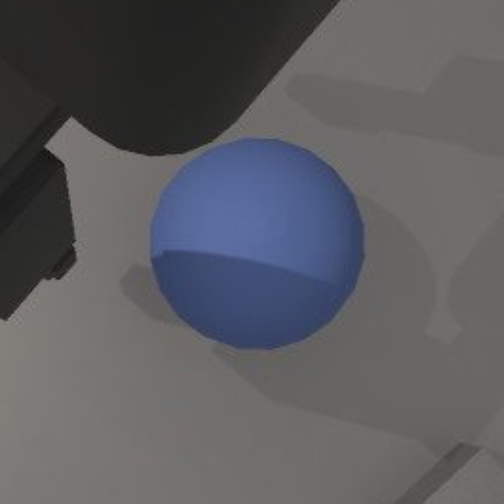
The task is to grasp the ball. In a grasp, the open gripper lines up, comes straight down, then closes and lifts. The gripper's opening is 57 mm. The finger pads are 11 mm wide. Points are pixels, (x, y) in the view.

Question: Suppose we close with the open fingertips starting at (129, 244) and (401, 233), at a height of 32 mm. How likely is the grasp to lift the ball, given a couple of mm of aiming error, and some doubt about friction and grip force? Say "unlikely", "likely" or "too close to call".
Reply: too close to call
